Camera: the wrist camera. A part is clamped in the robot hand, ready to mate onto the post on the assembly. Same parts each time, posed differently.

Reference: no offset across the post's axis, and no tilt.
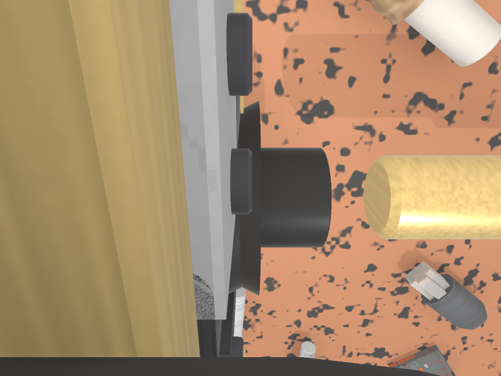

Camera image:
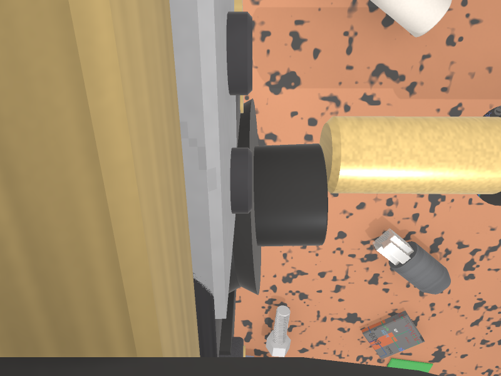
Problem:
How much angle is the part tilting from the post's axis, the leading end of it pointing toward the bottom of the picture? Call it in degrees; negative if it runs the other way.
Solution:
-2
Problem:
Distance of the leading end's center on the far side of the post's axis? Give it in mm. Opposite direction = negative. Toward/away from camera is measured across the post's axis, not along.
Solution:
-11

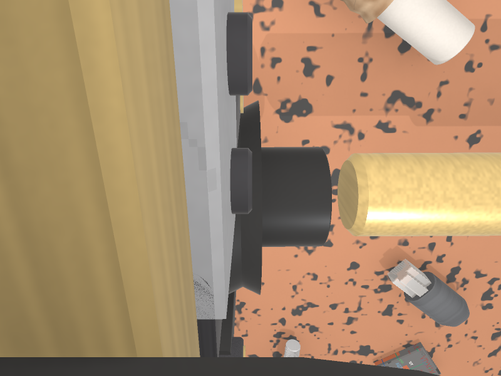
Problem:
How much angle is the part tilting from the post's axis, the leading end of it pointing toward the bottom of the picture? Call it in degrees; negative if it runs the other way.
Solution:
0
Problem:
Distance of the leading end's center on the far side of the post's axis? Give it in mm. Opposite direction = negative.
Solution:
-1

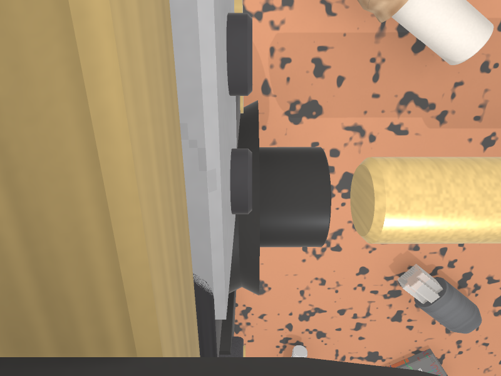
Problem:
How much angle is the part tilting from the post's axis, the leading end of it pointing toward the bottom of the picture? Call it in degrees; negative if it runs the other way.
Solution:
0
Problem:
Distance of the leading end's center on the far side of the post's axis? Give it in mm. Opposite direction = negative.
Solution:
2

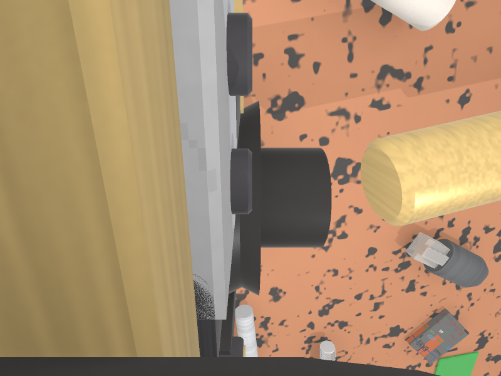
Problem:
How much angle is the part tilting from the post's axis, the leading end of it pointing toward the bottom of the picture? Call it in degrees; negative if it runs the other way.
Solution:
14
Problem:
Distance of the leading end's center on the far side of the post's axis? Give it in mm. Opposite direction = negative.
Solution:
9

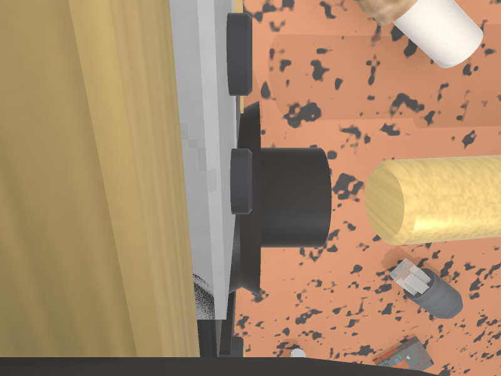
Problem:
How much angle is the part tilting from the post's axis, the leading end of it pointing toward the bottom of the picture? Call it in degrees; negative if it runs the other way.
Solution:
4
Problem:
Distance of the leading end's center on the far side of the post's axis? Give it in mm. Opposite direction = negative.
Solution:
5

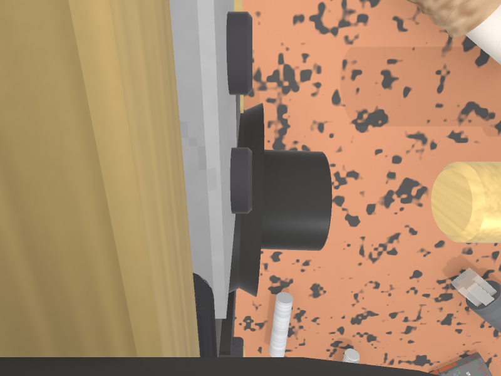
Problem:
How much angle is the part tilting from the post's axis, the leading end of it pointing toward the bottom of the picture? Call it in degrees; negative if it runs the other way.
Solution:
2
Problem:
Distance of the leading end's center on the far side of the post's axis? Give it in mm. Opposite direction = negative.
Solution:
-3

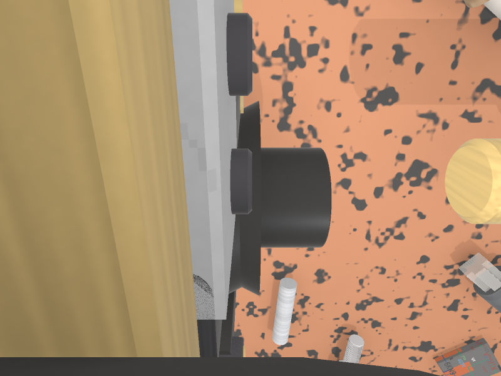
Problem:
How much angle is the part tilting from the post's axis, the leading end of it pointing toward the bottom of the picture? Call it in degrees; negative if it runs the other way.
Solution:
0
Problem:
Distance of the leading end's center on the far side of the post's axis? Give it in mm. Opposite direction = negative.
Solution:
2
